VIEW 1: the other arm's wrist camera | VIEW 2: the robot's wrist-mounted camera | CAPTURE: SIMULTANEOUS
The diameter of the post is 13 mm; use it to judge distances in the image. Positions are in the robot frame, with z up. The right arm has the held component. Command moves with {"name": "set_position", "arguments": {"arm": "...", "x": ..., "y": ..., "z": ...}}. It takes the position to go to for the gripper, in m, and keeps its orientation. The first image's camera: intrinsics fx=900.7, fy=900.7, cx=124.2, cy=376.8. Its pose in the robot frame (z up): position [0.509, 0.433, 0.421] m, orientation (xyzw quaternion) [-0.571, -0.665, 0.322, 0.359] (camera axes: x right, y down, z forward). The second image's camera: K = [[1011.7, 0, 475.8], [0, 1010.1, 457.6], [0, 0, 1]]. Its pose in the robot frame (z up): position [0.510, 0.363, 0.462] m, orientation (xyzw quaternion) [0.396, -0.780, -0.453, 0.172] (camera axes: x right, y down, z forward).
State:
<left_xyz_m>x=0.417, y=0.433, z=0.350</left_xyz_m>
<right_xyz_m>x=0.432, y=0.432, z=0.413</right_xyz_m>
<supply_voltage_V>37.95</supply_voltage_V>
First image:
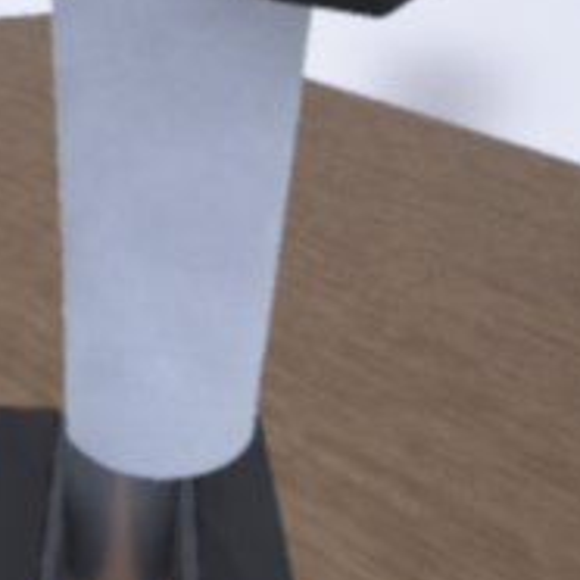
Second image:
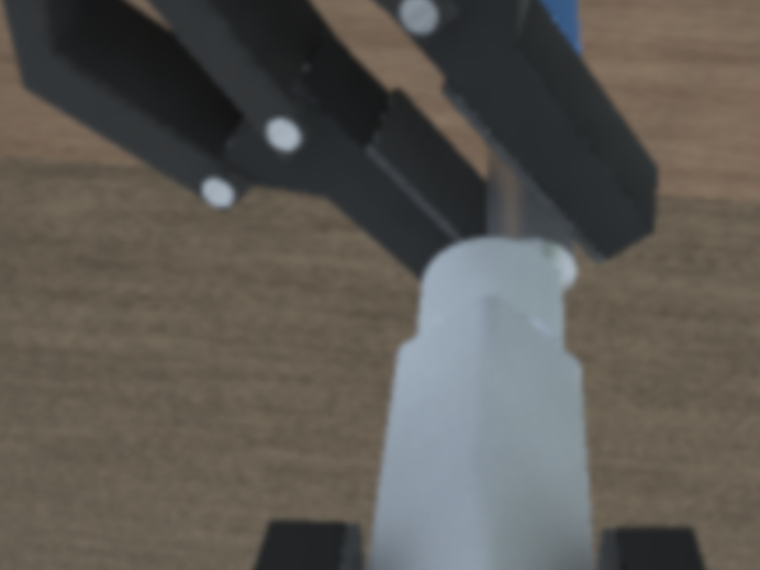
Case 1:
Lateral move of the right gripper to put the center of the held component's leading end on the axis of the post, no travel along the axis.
{"name": "set_position", "arguments": {"arm": "right", "x": 0.428, "y": 0.428, "z": 0.413}}
